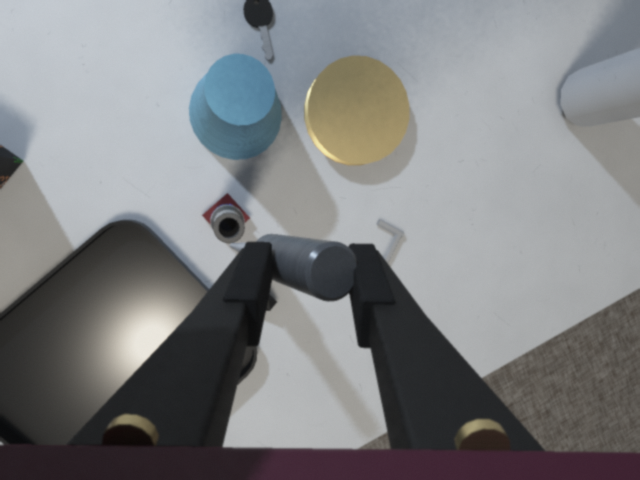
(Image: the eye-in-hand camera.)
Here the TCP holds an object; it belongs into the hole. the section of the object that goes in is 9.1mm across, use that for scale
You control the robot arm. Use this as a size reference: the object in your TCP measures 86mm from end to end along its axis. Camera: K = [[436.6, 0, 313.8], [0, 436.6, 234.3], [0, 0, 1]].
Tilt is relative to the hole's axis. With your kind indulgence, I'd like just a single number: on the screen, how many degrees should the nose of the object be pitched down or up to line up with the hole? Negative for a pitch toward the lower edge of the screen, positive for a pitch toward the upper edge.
+1.6°

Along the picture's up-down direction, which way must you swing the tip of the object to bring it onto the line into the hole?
Upward

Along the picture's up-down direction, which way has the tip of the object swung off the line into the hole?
Downward

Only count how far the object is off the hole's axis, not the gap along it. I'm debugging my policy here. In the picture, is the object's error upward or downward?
Downward

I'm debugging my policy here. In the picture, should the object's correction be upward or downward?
Upward

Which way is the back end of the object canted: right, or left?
It's canted right.
